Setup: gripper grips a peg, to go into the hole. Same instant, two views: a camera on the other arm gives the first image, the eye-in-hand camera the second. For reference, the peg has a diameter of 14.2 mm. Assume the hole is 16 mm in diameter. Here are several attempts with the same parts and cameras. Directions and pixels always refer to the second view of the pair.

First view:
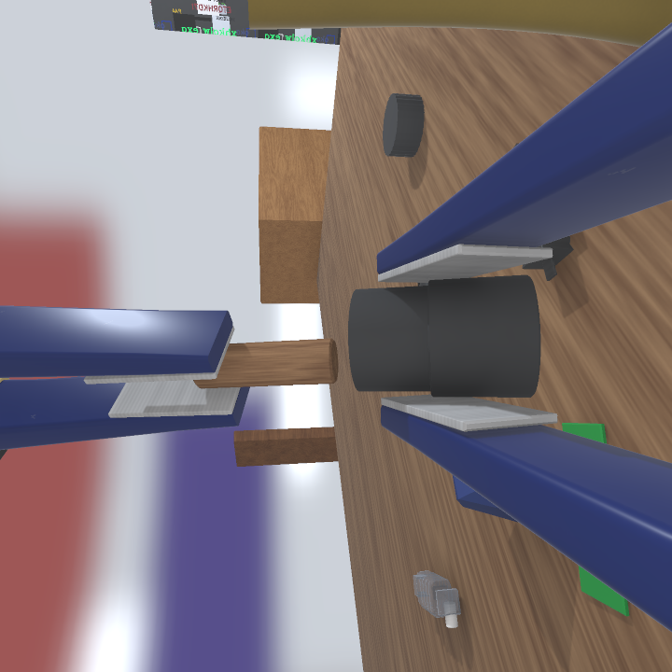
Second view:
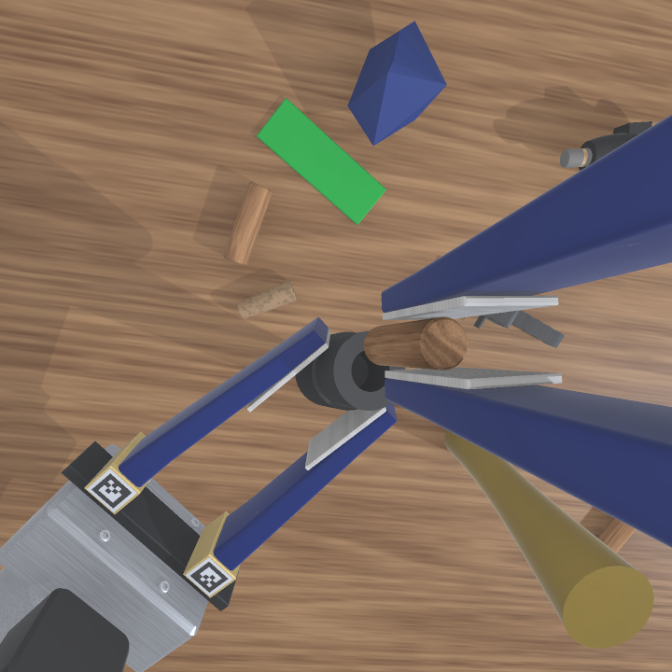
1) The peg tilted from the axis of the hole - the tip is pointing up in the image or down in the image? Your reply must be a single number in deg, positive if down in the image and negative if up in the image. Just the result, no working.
-2
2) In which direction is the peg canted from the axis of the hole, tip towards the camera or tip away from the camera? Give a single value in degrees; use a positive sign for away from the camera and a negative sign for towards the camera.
5
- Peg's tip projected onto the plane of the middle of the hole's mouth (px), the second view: (371, 346)

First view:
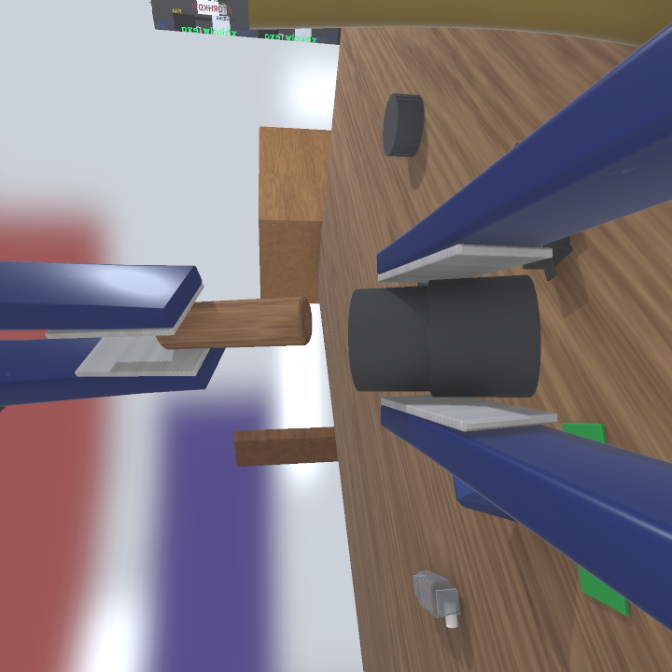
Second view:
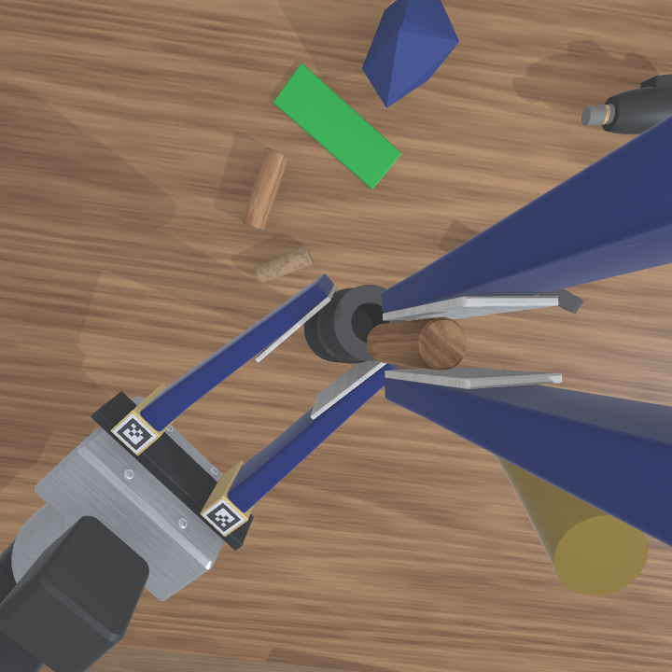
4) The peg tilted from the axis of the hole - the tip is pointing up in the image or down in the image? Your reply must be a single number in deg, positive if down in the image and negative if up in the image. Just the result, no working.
-1
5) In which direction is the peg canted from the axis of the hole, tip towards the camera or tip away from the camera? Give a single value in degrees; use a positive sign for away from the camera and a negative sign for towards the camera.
2
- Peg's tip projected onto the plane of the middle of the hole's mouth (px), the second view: (370, 343)

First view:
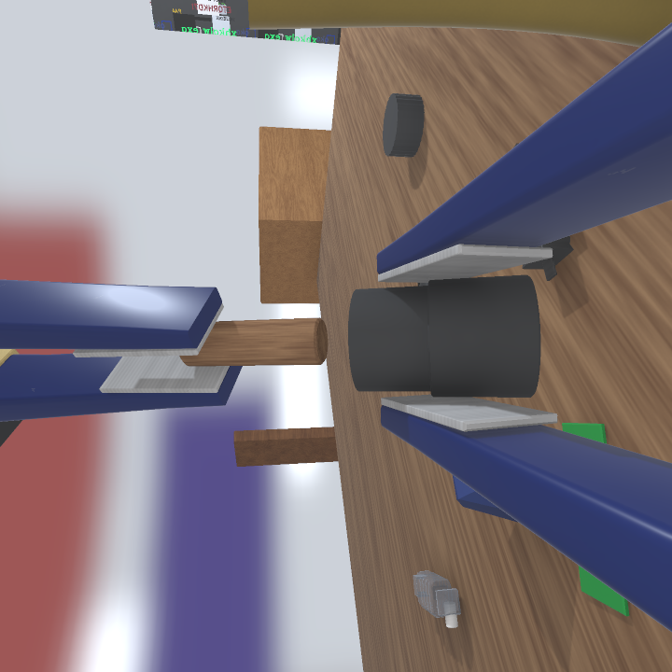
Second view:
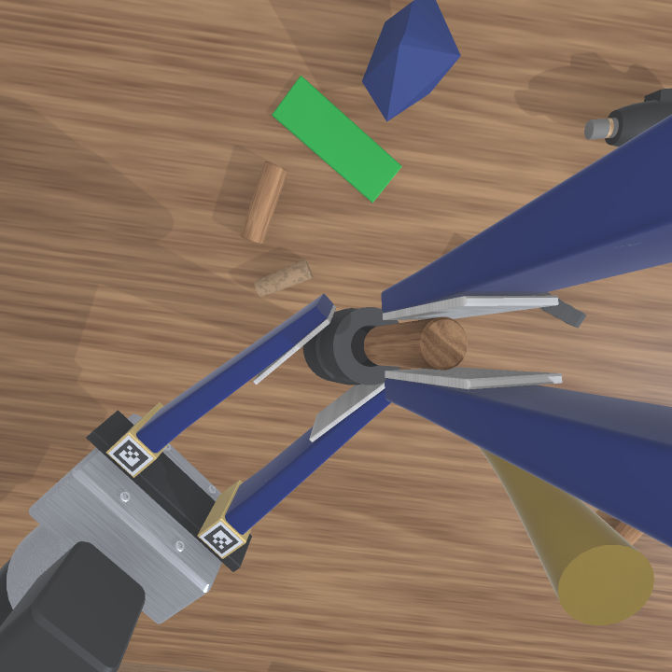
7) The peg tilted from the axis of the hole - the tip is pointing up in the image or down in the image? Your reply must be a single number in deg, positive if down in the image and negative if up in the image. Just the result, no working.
0
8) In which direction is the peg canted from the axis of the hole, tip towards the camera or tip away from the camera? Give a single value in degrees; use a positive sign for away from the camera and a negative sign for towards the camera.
0
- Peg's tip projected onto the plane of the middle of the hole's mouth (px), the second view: (370, 345)

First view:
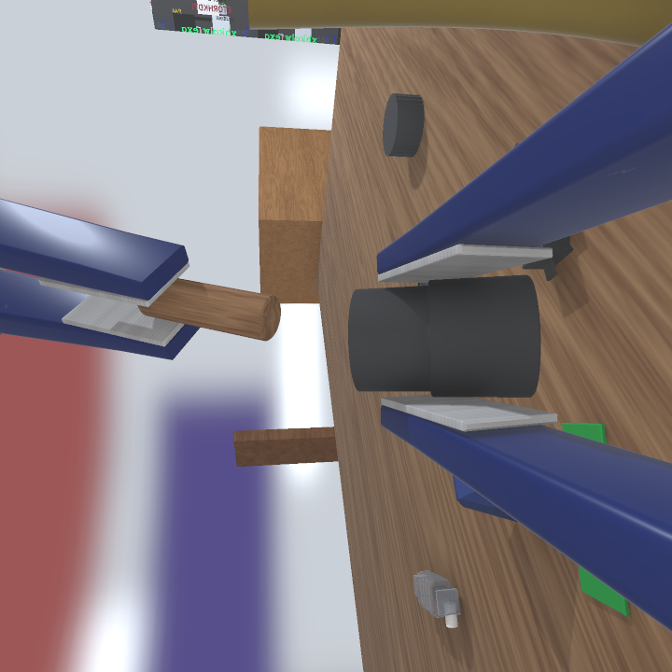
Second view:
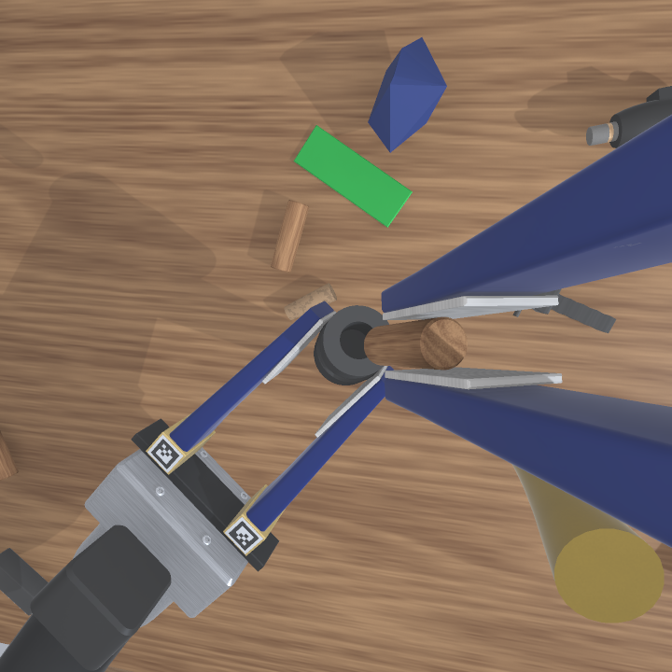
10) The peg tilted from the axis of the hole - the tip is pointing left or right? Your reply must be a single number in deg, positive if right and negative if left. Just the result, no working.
-11
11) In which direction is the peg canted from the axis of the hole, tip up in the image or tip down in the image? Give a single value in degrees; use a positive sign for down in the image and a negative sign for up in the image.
-7
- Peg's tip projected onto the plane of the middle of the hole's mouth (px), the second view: (369, 354)
